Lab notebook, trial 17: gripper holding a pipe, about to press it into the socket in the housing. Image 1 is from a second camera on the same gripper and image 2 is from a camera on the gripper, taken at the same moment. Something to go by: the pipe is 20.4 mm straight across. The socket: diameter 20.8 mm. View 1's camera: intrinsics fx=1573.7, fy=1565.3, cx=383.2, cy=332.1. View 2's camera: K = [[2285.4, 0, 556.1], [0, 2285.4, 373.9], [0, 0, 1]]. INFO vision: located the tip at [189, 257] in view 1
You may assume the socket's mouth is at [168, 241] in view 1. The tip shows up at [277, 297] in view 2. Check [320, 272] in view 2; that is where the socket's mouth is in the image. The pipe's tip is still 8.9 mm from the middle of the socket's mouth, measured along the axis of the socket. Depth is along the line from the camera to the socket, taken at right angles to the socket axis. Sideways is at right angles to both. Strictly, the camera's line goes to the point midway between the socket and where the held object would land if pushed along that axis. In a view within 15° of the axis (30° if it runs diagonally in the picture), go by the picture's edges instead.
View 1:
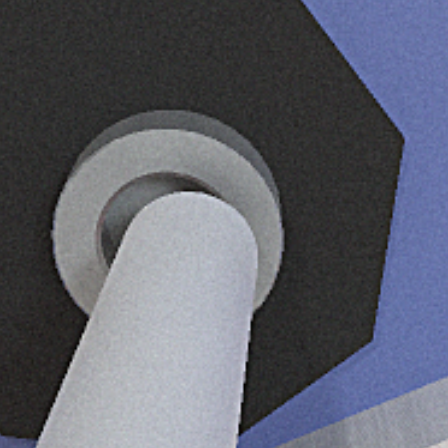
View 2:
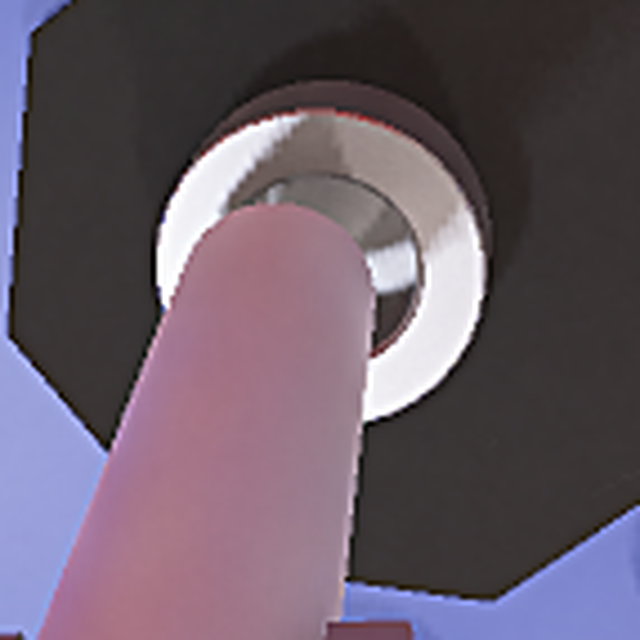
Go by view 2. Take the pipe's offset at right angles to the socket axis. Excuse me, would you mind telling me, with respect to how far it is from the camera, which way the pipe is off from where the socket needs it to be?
Too far from the camera
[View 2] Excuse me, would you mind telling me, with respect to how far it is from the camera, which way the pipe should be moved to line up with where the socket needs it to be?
Nearer the camera
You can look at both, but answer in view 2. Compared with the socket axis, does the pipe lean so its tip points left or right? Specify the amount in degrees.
left, 2.3 deg
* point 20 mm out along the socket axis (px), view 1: [162, 280]
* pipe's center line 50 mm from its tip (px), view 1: [159, 375]
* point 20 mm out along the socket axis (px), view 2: [301, 330]
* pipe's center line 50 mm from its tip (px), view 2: [233, 476]
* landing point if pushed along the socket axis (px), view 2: [286, 273]
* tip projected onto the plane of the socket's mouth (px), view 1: [191, 241]
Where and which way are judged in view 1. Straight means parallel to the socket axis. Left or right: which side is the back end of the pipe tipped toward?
Left
